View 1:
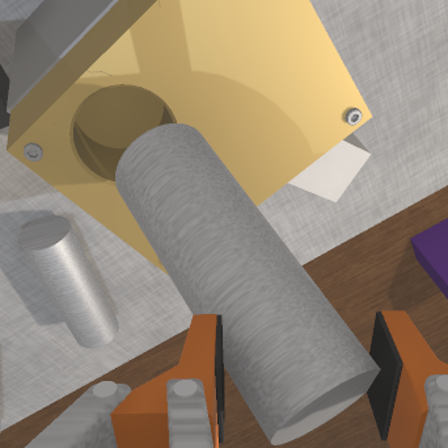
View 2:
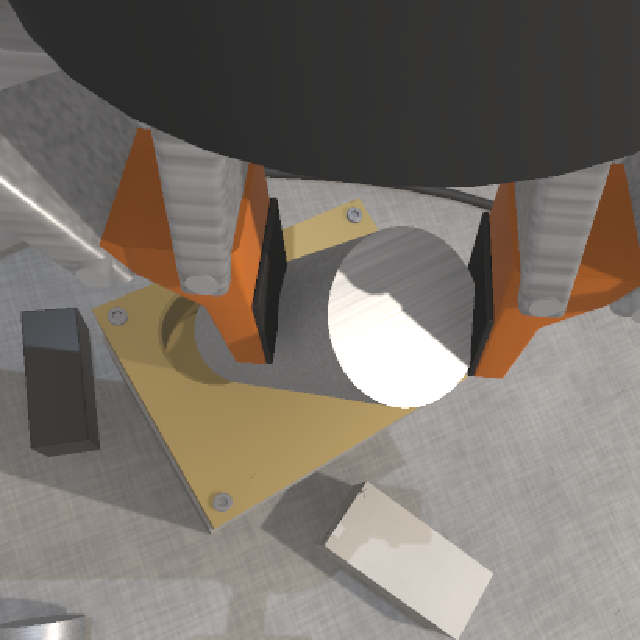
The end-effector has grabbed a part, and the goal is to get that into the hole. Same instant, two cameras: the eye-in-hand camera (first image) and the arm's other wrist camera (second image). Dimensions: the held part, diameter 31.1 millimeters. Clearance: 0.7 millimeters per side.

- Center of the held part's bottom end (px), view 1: (162, 167)
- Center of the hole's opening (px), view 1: (126, 139)
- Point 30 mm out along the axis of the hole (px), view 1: (137, 189)
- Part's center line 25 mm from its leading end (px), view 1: (200, 223)
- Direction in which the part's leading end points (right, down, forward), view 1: [-0.49, -0.76, 0.42]
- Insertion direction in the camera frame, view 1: [-0.24, -0.70, 0.68]
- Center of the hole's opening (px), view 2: (216, 331)
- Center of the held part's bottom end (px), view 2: (248, 331)
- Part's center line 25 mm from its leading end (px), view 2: (278, 328)
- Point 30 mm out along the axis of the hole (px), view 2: (218, 297)
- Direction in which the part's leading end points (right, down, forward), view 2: [-0.52, -0.03, 0.86]
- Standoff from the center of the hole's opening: 15 mm
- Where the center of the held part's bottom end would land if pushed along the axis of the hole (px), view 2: (244, 345)
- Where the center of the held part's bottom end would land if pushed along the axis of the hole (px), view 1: (155, 144)

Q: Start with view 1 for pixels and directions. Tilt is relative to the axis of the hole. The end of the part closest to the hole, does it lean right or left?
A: It leans left.

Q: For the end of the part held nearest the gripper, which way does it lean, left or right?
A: right

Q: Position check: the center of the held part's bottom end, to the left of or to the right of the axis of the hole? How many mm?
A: 9 mm right

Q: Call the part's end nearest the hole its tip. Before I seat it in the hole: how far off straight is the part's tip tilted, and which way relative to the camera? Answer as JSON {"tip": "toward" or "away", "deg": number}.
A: {"tip": "toward", "deg": 16}

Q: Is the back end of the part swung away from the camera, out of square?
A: Yes

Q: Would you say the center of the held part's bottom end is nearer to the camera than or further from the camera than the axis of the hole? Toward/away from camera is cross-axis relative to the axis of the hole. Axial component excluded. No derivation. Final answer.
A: Further

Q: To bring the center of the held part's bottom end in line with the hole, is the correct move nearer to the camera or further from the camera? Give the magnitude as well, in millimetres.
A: 4 mm nearer

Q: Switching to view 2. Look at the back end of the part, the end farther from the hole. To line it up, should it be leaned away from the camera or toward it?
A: Away
